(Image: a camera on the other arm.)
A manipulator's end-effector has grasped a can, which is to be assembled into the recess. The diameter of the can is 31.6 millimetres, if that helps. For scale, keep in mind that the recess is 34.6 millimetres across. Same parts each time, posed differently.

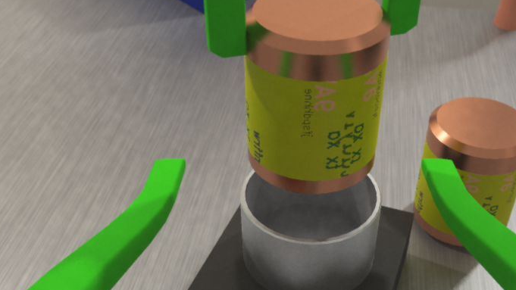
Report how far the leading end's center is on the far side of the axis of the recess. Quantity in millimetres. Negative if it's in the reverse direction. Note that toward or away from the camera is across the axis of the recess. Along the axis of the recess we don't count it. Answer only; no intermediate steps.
+0.2
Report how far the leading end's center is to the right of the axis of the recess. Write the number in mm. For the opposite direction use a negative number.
-0.4
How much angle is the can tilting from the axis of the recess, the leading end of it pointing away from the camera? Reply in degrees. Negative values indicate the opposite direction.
0
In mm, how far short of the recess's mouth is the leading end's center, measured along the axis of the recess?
11.1 mm

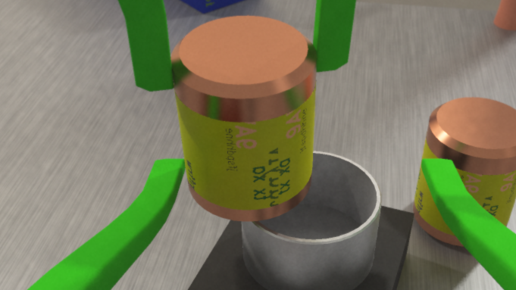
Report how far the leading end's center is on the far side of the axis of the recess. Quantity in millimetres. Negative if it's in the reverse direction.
-0.3
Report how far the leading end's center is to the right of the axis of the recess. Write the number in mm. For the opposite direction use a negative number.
-15.8
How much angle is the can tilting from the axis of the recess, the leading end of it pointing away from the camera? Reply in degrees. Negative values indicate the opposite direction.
+4
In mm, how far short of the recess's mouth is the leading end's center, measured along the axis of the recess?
3.8 mm

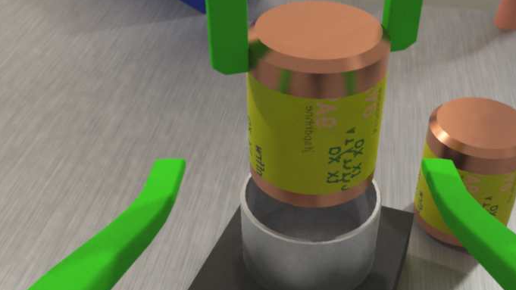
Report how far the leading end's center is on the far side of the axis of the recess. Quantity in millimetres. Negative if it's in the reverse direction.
0.0
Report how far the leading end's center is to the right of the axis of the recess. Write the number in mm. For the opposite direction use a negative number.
0.0
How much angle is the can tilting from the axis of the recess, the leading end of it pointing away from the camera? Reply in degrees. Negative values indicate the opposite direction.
0
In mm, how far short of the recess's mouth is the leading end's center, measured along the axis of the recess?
7.1 mm

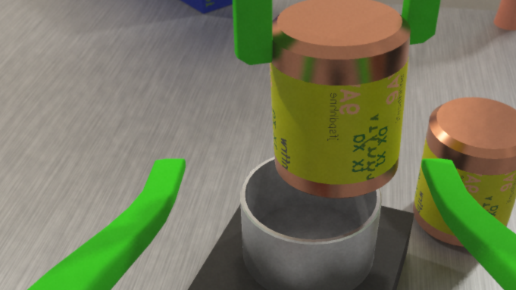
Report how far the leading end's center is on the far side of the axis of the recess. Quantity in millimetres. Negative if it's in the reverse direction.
+3.1
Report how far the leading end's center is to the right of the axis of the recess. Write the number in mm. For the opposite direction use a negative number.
+6.1
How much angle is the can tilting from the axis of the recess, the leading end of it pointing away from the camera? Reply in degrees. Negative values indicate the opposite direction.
-3
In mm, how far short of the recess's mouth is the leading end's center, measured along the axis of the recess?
7.0 mm

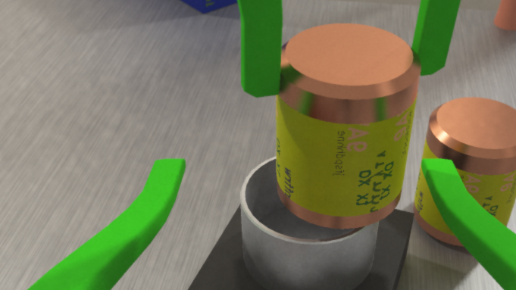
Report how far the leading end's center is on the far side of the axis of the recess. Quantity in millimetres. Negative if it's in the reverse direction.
-2.2
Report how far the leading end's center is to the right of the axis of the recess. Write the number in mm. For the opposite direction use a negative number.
+7.1
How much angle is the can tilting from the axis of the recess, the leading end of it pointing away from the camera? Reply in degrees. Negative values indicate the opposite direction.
0
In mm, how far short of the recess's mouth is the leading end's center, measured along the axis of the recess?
3.0 mm

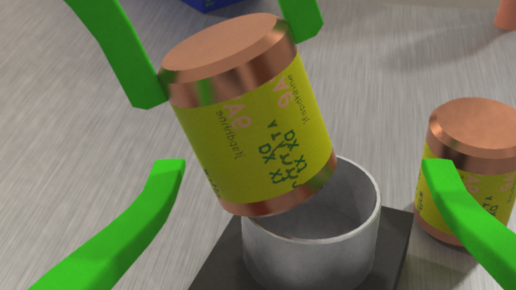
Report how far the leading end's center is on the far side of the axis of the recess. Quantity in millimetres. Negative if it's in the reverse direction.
-2.7
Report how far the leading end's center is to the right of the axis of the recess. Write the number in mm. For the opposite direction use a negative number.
-8.1
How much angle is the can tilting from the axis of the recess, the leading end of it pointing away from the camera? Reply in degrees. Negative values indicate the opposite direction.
-8
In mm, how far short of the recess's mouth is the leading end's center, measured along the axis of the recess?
5.3 mm

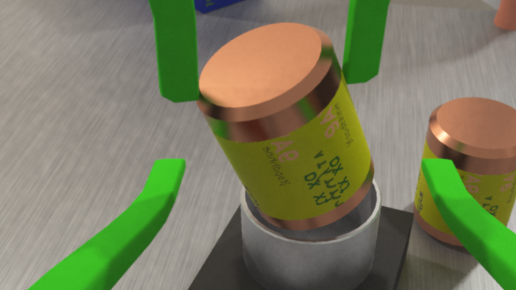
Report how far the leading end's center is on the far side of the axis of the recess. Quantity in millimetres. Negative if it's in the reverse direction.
-2.8
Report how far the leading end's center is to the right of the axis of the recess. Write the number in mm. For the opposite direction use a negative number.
+1.0
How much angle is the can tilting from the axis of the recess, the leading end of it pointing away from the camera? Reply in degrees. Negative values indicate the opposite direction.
+7
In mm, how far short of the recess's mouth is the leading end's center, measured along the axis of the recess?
5.0 mm

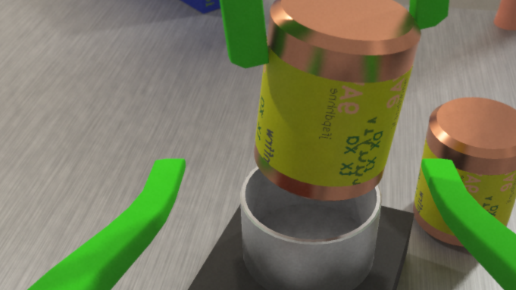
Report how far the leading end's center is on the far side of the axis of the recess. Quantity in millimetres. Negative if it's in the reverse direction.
-4.8
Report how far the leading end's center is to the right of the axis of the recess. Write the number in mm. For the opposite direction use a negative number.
+1.4
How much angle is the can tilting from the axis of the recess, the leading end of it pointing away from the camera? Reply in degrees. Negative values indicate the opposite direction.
-2
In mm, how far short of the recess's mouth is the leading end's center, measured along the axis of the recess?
13.1 mm
